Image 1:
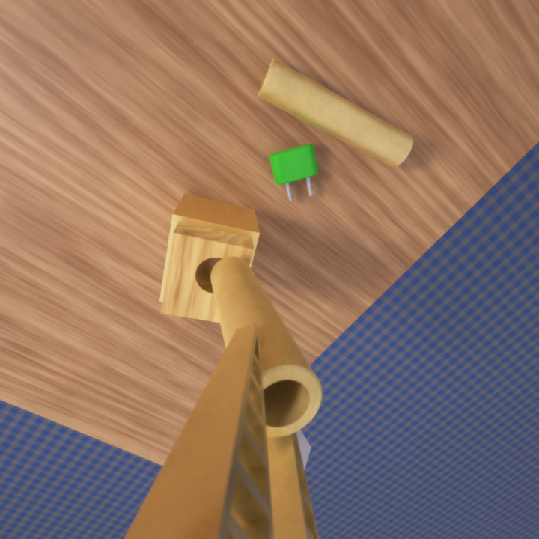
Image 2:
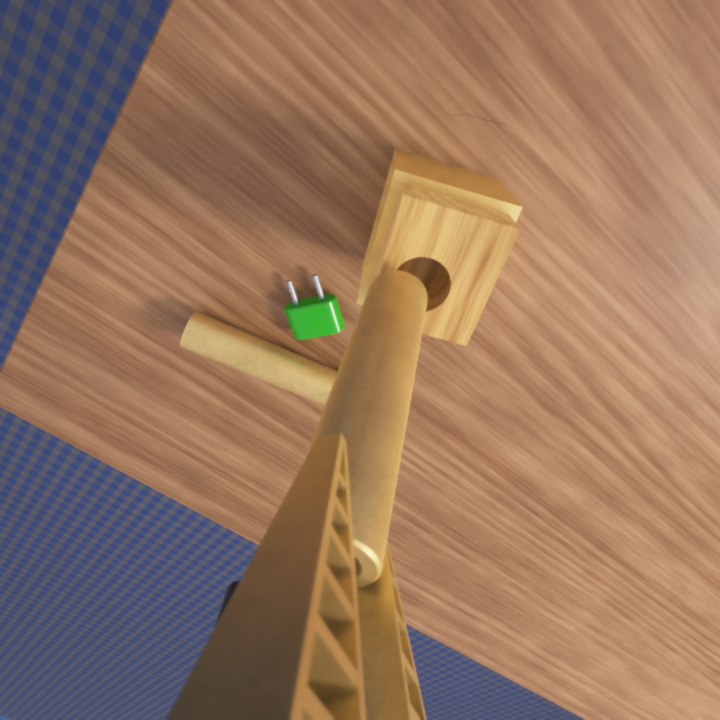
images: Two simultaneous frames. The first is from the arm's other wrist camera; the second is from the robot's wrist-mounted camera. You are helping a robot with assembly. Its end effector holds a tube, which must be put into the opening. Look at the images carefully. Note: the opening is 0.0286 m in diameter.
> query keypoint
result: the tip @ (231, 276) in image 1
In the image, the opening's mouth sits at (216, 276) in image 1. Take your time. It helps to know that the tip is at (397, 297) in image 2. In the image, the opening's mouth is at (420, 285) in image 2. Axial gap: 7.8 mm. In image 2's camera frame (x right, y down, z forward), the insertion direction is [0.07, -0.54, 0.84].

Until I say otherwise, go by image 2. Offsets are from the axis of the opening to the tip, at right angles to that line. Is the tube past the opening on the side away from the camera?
Yes

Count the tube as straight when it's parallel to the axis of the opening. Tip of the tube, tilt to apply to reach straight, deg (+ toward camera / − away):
-6°

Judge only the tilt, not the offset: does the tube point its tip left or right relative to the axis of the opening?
Right

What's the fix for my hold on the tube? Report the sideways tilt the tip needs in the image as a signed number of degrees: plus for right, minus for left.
-8°
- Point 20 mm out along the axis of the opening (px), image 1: (214, 289)
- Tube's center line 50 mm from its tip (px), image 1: (243, 305)
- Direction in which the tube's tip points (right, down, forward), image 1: [-0.23, -0.30, 0.92]
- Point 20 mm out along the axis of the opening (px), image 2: (422, 303)
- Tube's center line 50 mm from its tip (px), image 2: (379, 363)
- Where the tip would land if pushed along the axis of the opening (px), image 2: (397, 290)
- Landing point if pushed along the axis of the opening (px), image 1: (231, 271)

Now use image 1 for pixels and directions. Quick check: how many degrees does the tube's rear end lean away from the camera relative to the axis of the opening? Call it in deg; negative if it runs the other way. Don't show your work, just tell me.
-7

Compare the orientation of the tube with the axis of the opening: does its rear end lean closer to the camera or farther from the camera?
Closer
